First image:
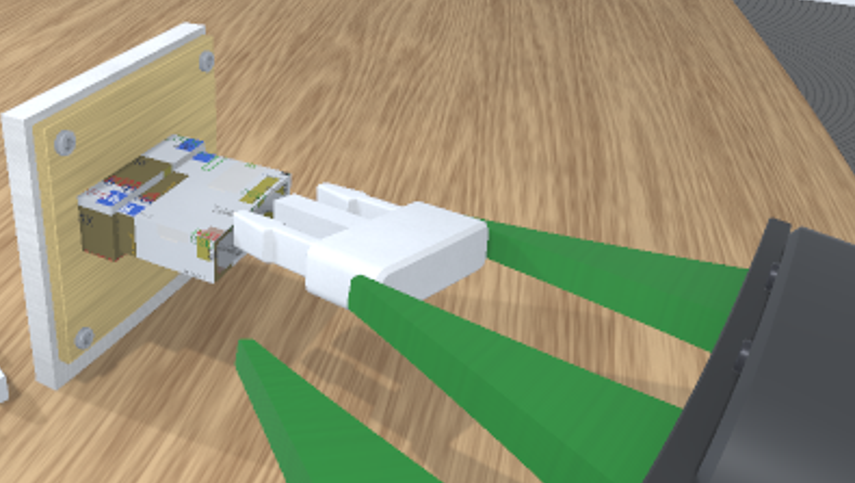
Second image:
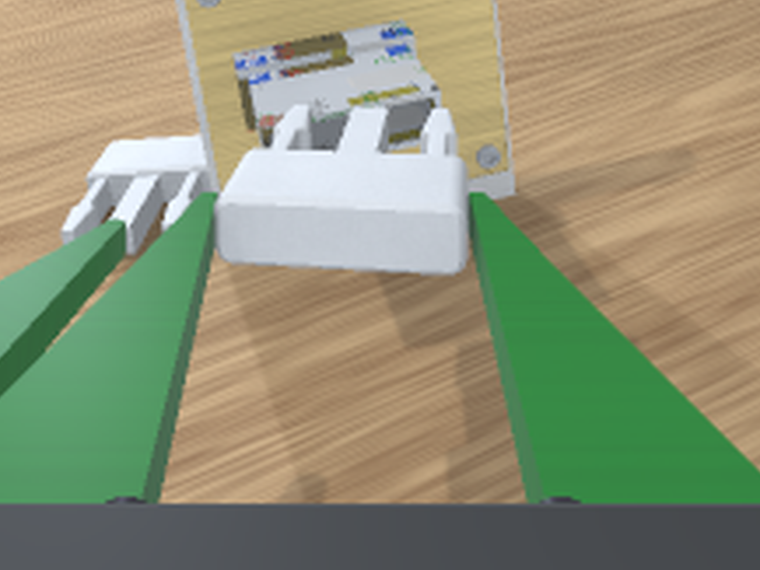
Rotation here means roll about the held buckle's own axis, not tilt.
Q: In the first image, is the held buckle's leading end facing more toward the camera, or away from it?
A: Away
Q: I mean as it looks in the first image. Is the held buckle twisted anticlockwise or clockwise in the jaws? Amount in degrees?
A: Anticlockwise, 1°
